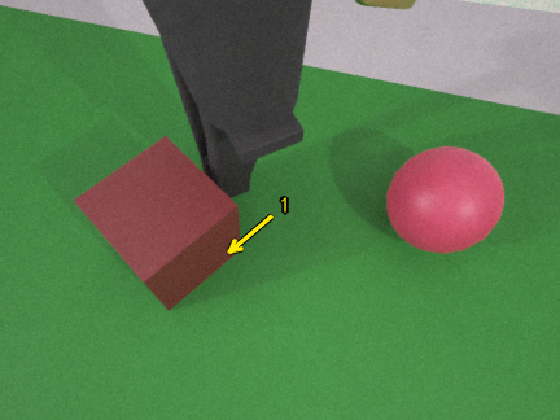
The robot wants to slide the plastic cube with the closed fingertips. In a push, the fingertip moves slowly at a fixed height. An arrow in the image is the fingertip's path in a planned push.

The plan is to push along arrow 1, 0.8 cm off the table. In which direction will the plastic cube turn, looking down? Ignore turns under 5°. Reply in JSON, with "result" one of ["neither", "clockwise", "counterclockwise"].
{"result": "clockwise"}
